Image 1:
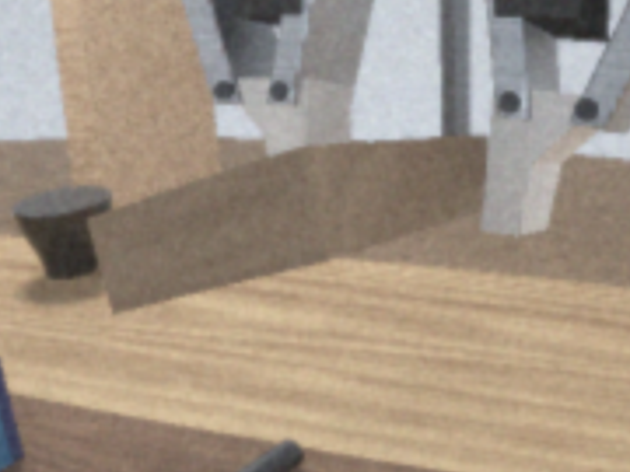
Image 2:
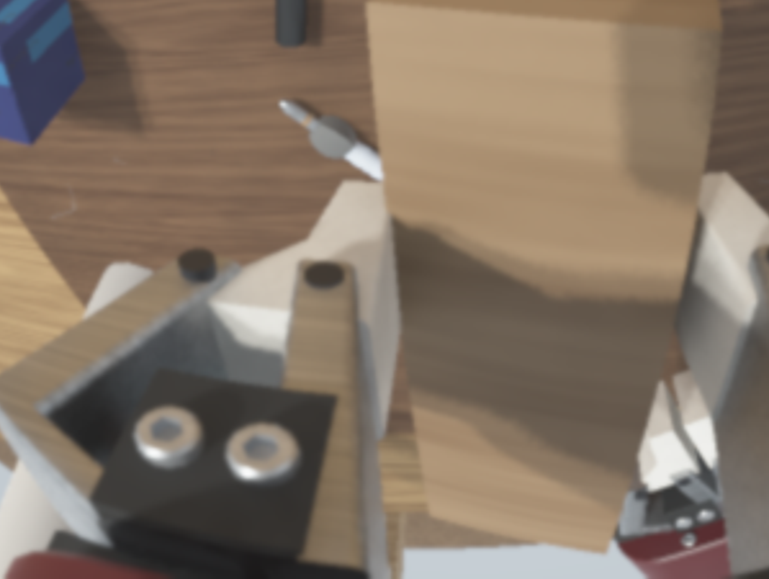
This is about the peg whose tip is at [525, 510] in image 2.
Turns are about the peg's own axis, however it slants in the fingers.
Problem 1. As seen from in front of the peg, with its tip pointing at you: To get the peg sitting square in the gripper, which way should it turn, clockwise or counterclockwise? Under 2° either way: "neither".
clockwise
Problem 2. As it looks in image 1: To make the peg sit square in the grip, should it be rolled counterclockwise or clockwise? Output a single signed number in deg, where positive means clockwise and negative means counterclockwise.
18.6
